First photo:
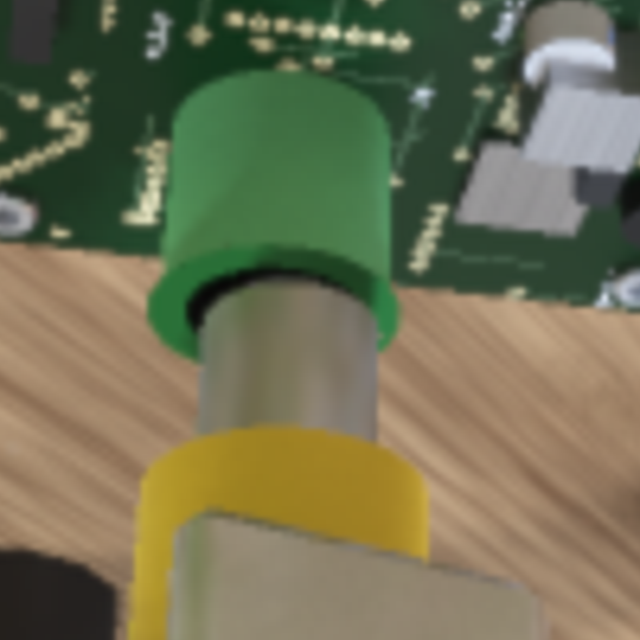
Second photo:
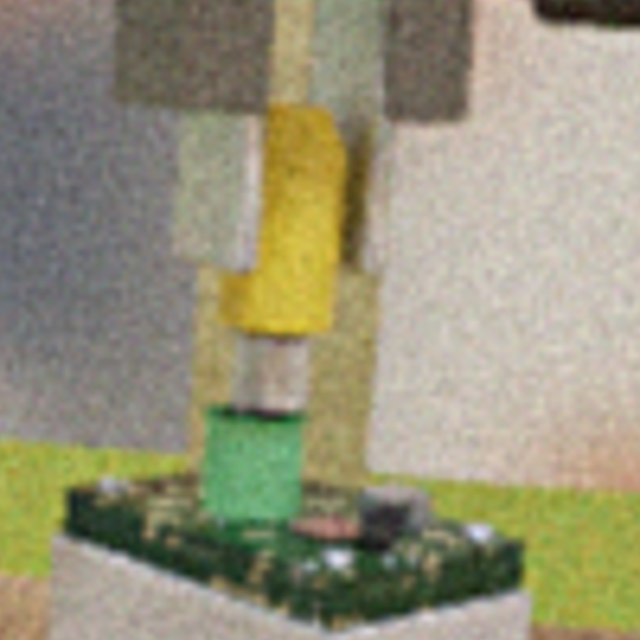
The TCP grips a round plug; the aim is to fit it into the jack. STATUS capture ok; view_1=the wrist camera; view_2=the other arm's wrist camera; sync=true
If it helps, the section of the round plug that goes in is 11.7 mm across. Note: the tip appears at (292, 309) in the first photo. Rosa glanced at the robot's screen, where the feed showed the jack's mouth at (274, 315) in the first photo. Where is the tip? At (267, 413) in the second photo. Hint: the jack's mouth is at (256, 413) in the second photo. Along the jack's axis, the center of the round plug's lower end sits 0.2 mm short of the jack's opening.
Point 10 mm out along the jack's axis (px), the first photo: (269, 446)
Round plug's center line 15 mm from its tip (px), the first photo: (284, 510)
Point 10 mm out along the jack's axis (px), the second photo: (261, 350)
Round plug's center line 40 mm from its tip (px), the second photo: (286, 155)
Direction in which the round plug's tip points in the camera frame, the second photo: [-0.07, 0.99, 0.09]
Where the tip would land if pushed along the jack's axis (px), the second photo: (267, 414)
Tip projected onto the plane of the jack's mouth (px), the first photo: (292, 306)
